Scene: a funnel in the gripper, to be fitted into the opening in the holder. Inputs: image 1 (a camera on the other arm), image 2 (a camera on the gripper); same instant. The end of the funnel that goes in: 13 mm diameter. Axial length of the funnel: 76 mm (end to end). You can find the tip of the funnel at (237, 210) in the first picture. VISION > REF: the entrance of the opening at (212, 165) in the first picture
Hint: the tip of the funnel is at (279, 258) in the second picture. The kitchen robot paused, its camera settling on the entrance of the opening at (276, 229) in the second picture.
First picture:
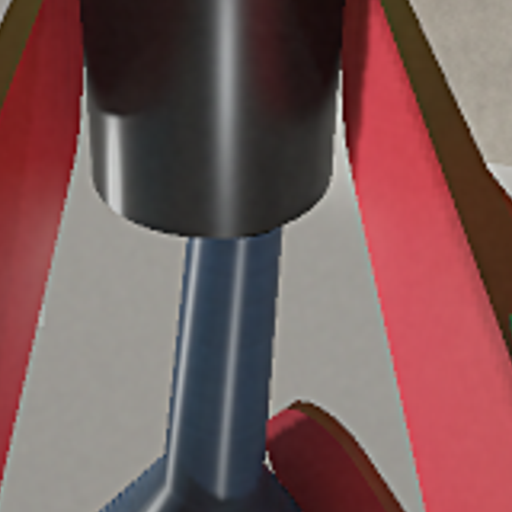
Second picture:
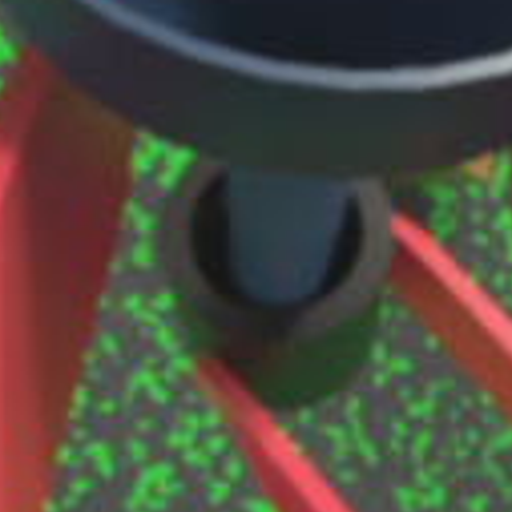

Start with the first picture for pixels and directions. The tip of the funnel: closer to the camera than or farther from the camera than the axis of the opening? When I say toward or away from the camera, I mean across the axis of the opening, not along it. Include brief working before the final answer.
The first picture: tip at (237, 210), opening at (212, 165)
The second picture: tip at (279, 258), opening at (276, 229)
Let g be the gap along the axis, d the offset away from the first picture's camera, and s the offset to the right in the first picture
s ≈ 2.8 mm
In the first picture it looks 4.9 mm out along the axis: 0.84 g - 0.55 d + 0.01 s = 4.9
In the second picture it looks -3.1 mm out along the axis: 0.38 g + 0.74 d - 0.55 s = -3.1
Solving: g = 3.3 mm, d = -3.8 mm
So: closer
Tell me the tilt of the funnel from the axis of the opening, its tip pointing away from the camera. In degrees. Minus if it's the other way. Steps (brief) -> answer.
Tip at (237, 210)
30 mm back along its center line: (218, 412)
If it were straight, that would be at (233, 405)
The difference has a component of 7.1 px closer to the camera
At about 6.19 px/mm, that's 7.1 / 6.19 = 1.1 mm
Its back end leans asin(1.1 / 30) = 2° that way, so its tip points farther from the camera
So: 2
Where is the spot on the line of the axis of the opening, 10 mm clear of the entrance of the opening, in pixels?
(212, 236)
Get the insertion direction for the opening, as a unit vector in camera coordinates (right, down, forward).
[0.03, -0.87, -0.49]
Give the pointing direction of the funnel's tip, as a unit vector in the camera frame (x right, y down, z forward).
[0.09, -0.89, -0.45]
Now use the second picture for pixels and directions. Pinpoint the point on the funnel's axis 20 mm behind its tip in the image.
(289, 180)
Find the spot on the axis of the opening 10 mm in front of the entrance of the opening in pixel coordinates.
(274, 194)
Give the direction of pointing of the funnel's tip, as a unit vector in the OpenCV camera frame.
[-0.14, 0.41, 0.90]
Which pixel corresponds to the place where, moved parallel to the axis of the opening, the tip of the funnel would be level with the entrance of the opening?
(279, 269)
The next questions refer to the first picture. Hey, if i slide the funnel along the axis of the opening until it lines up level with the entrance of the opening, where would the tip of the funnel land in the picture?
(237, 184)
